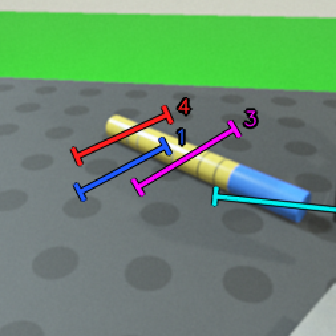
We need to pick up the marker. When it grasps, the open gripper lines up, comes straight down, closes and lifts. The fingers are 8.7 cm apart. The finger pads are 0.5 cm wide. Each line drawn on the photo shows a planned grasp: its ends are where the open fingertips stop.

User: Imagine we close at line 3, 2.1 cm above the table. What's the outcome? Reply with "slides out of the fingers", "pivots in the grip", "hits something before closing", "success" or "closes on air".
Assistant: closes on air
